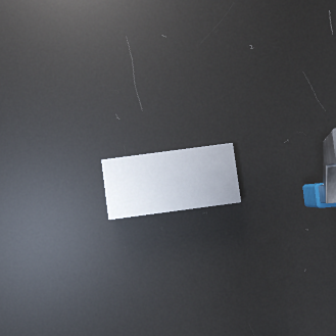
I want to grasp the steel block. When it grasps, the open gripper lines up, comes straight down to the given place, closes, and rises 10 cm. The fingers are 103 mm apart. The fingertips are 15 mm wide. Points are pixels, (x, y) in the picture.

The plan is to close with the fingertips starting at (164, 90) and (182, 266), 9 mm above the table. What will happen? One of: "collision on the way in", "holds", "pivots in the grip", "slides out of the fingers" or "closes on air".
holds
